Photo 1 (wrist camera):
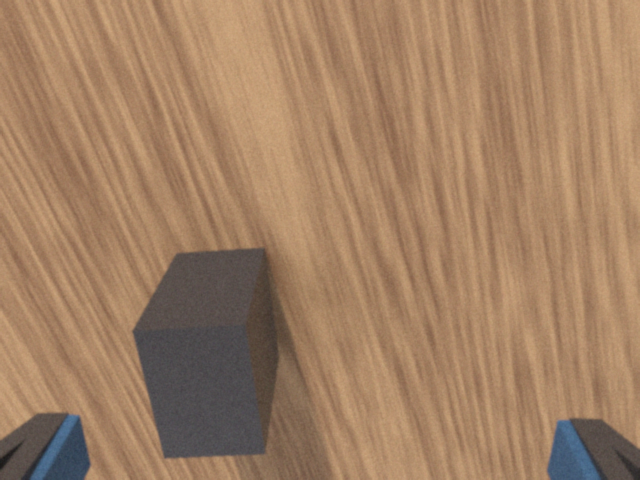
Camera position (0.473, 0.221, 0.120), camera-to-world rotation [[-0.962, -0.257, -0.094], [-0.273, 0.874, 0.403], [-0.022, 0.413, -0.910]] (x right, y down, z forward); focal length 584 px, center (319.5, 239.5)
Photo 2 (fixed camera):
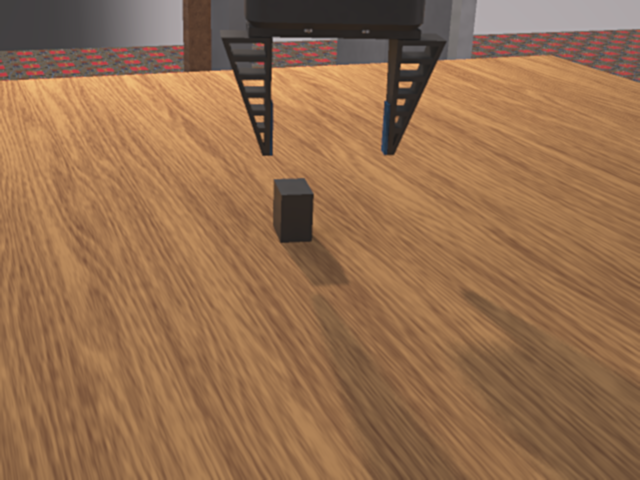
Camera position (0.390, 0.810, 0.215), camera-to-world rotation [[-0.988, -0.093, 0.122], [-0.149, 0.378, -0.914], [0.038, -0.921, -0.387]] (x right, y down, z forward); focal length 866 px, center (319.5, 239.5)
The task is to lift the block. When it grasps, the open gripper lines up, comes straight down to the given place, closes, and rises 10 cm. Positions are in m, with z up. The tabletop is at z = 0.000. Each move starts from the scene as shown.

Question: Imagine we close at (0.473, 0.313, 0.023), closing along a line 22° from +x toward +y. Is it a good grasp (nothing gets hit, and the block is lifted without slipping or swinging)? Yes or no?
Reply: Yes

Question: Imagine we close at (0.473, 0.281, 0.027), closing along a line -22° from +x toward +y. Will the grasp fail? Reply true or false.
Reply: true

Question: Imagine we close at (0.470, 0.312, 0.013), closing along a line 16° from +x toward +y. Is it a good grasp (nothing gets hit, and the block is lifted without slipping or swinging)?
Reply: Yes.

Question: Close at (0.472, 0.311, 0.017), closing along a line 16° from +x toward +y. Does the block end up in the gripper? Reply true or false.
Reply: true

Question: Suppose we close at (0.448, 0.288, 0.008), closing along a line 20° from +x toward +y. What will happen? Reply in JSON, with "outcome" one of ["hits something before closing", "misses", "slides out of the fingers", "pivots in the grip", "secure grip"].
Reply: {"outcome": "hits something before closing"}

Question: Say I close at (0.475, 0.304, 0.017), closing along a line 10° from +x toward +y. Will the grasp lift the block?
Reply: Yes

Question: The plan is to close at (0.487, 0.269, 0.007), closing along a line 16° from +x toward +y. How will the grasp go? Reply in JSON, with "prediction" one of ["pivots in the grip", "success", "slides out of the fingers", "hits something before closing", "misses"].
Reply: {"prediction": "misses"}

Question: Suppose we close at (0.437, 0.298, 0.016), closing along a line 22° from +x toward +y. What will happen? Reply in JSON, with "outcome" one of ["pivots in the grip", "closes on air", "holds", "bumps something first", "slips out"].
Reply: {"outcome": "bumps something first"}

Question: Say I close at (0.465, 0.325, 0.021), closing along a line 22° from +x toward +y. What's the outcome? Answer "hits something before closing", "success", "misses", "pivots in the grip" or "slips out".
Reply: misses

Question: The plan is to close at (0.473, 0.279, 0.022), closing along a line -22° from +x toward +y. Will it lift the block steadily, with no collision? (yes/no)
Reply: no
